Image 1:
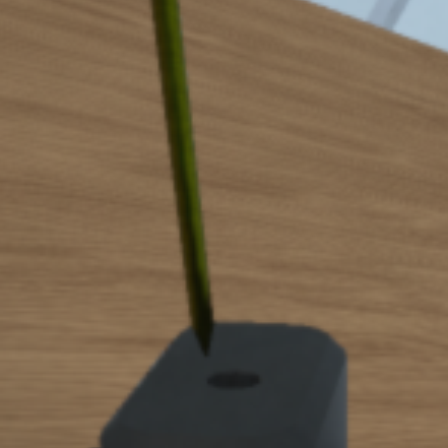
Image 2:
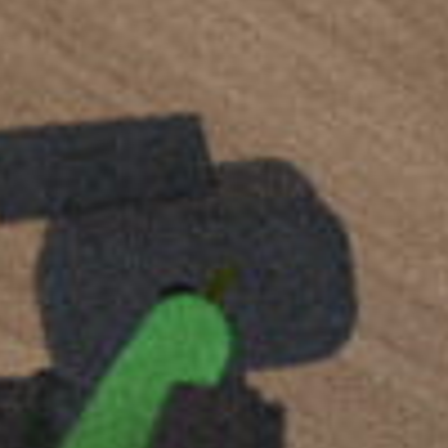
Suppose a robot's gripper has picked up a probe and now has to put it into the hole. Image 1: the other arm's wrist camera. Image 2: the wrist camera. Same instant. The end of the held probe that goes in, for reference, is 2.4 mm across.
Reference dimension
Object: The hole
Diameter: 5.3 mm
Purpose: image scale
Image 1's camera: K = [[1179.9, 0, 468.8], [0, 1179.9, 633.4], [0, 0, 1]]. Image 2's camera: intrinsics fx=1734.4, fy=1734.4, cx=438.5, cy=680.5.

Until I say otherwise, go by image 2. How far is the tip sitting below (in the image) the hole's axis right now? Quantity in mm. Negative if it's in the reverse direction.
-5
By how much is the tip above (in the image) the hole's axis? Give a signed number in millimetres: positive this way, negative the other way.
5
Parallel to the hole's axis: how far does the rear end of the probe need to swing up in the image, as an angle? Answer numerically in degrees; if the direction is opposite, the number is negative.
1
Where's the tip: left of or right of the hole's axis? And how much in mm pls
6 mm right
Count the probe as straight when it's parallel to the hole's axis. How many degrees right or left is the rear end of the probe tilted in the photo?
9° left.
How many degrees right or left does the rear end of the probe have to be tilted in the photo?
9° right.
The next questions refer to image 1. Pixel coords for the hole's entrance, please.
[233, 379]
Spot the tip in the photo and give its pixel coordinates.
[206, 356]
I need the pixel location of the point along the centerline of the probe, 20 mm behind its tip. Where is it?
[183, 164]
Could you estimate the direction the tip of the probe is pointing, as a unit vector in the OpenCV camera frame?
[-0.04, 0.76, 0.65]
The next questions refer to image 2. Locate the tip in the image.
[227, 264]
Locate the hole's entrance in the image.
[180, 305]
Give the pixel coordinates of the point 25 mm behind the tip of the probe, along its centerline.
[202, 309]
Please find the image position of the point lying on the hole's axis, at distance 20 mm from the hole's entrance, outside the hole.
[184, 340]
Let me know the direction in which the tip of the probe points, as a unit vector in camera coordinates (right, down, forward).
[-0.01, -0.41, 0.91]
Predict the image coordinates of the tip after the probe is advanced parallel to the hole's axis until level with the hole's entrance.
[227, 264]
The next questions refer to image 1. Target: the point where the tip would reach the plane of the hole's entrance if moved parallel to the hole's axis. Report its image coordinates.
[206, 357]
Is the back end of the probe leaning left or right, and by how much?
Left, 2°
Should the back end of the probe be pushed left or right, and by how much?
Right, 2°
